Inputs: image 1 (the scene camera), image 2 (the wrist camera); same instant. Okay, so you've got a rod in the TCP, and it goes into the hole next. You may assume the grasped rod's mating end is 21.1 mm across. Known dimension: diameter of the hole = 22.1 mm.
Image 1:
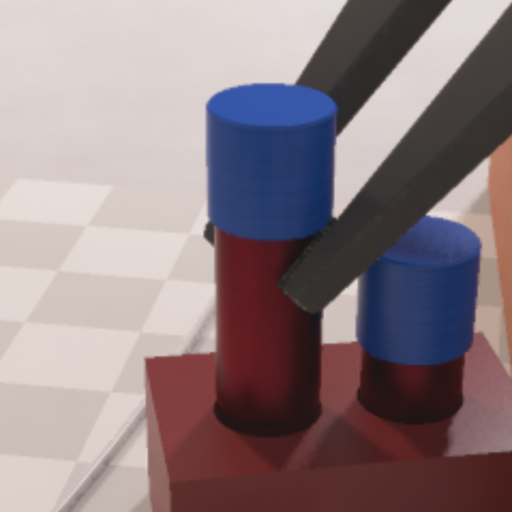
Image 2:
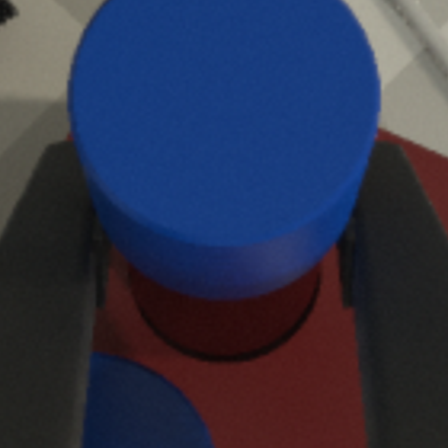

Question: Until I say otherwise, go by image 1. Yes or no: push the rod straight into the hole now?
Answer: Yes. It's lined up and straight, so guide it straight in.
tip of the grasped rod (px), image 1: [268, 403]
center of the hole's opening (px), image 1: [267, 408]
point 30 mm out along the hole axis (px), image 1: [269, 275]
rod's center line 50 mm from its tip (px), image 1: [270, 173]
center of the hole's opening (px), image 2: [225, 267]
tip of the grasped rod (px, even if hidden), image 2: [223, 264]
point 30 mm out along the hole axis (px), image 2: [225, 203]
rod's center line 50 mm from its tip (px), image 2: [223, 141]
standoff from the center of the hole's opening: 1.2 mm
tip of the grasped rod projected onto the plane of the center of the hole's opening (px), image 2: [223, 266]
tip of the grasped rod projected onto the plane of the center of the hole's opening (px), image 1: [268, 408]
